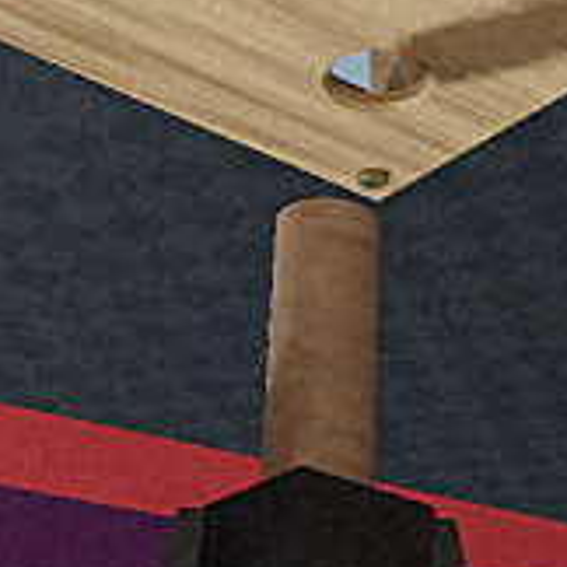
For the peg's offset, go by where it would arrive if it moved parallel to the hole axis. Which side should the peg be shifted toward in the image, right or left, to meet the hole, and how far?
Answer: Right, 6 mm
